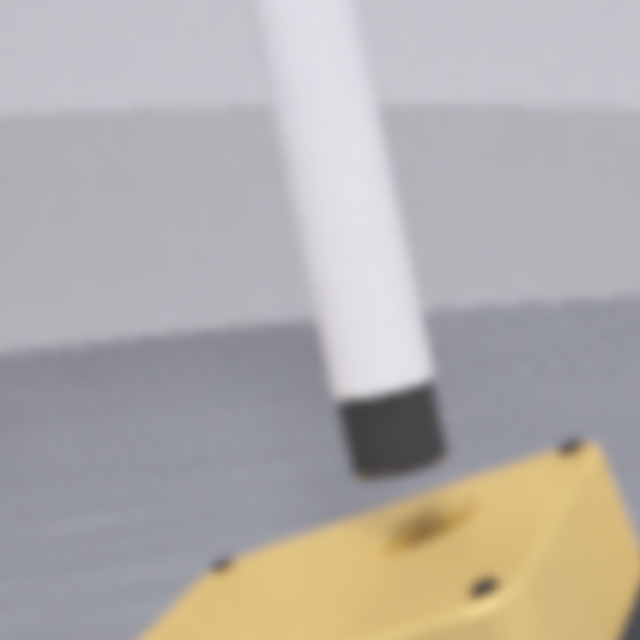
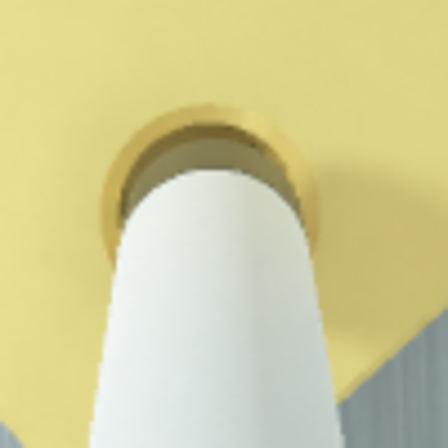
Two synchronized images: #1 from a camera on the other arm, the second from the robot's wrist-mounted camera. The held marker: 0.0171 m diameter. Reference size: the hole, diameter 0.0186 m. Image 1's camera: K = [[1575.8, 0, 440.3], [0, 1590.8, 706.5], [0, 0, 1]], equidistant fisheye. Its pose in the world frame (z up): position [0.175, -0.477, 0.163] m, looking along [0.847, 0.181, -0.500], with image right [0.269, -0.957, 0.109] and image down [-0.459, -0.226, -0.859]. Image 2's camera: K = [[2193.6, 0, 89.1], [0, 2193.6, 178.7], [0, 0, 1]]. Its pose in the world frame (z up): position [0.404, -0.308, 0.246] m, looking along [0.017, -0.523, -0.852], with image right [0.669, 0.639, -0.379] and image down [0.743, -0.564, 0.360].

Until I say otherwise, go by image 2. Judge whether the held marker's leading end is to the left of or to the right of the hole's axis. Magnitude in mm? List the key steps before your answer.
Leading end at [213, 223], hole at [210, 214]
Gap along the axis ≈ 10.9 mm
Pushed straight in, it lands at [207, 218]
Its miss has a component of 2.9 px to the left
Scale that way ≈ 9.88 px/mm
Offset = 2.9 / 9.88 = 0.3 mm
Answer: 0.3 mm left
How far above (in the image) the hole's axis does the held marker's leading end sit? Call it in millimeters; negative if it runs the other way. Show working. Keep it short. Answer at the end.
Leading end at [213, 223], hole at [210, 214]
Gap along the axis ≈ 10.9 mm
Pushed straight in, it lands at [207, 218]
Its miss has a component of 4.6 px toward the bottom of the picture
Scale that way ≈ 9.87 px/mm
Offset = 4.6 / 9.87 = 0.5 mm
Answer: -0.5
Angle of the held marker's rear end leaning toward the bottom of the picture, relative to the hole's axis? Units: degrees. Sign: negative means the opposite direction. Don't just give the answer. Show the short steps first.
Leading end at [213, 223]
50 mm back along its center line: [215, 386]
If it were straight, that would be at [249, 254]
The difference has a component of 133.3 px toward the bottom of the picture
At about 13.53 px/mm, that's 133.3 / 13.53 = 9.9 mm
Its rear end leans asin(9.9 / 50) = 11° that way, so its leading end points toward the top of the picture
Answer: 11
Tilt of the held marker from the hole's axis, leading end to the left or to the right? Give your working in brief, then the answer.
Leading end at [213, 223]
50 mm back along its center line: [215, 386]
If it were straight, that would be at [249, 254]
The difference has a component of 33.7 px to the left
At about 13.55 px/mm, that's 33.7 / 13.55 = 2.5 mm
Its rear end leans asin(2.5 / 50) = 3° that way, so its leading end points to the right
Answer: right
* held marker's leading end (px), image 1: [401, 468]
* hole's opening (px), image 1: [423, 526]
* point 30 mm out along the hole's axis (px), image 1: [353, 367]
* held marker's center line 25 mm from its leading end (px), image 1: [370, 325]
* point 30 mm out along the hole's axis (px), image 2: [228, 228]
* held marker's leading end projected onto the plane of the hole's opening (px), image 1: [426, 525]
